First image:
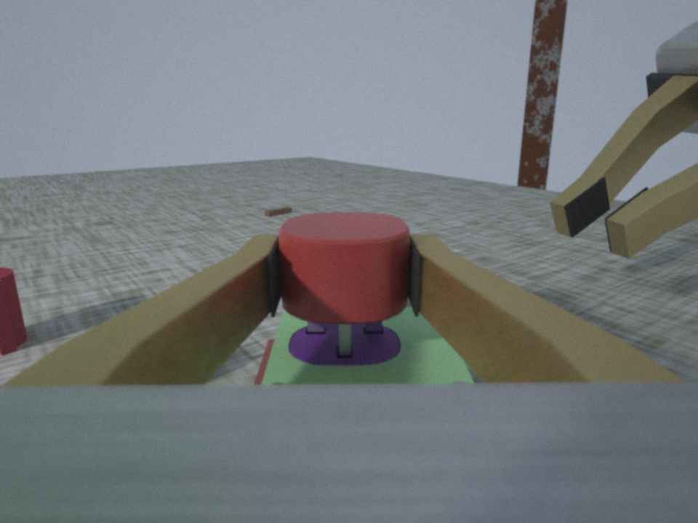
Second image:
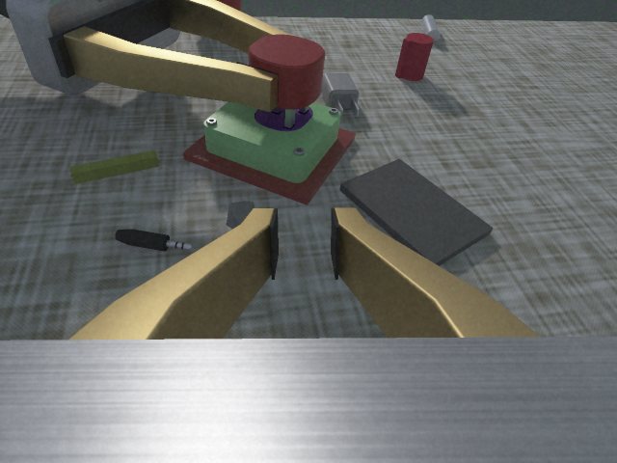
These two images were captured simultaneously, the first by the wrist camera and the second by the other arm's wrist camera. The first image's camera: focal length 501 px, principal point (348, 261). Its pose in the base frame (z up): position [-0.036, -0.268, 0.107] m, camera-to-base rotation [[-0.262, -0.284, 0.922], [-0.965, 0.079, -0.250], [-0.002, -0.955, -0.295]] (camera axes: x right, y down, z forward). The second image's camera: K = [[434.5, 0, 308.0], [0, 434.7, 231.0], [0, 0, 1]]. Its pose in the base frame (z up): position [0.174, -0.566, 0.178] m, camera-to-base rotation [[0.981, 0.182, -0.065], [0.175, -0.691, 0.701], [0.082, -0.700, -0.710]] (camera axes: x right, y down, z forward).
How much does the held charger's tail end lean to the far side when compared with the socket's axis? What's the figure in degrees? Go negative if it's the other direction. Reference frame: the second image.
0
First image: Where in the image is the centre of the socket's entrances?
(344, 341)
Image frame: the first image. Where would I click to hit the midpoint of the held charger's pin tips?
(344, 341)
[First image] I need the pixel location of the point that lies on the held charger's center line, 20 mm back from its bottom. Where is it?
(344, 290)
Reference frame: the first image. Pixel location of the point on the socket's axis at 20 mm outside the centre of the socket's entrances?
(344, 290)
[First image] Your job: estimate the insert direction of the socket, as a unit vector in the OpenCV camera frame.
[0.00, 0.96, 0.30]
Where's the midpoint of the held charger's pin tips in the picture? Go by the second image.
(284, 114)
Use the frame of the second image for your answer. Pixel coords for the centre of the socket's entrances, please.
(284, 114)
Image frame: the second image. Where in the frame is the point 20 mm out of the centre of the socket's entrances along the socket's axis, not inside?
(285, 86)
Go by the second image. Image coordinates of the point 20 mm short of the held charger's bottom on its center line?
(285, 86)
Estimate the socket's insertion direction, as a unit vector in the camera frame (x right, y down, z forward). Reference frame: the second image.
[-0.08, 0.70, 0.71]
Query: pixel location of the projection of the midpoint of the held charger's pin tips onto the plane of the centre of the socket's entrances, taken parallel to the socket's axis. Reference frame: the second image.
(284, 114)
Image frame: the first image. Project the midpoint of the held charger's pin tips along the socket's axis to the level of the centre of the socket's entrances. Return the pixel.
(344, 341)
